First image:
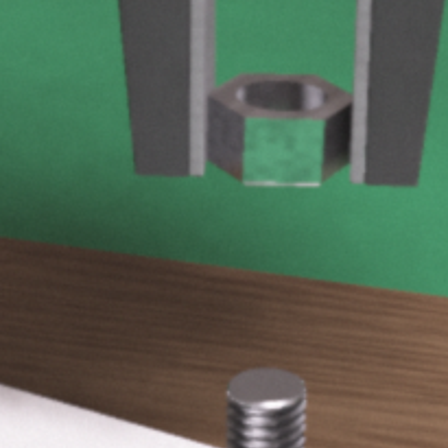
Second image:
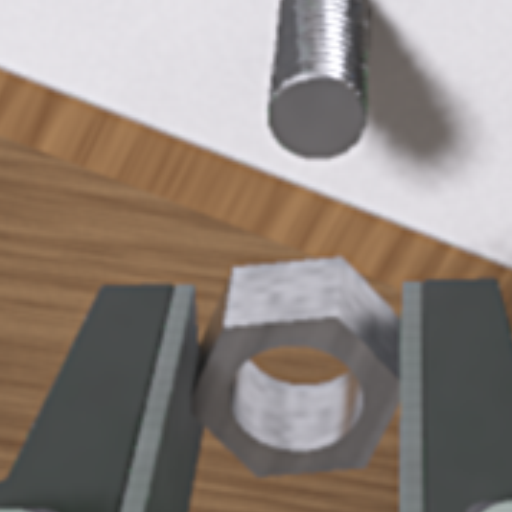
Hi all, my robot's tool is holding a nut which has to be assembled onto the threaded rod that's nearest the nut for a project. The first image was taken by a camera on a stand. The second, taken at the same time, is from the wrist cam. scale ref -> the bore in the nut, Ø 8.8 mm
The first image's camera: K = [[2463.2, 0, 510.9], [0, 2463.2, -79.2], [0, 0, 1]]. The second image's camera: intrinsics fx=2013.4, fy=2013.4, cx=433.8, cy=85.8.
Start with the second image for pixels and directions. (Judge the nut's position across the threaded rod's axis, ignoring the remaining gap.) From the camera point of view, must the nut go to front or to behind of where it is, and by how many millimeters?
To front, 5 mm
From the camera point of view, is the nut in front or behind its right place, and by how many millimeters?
Behind, 5 mm
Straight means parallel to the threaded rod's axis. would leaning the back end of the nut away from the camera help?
no
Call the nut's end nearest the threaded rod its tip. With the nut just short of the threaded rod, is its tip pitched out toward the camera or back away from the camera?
Out toward the camera
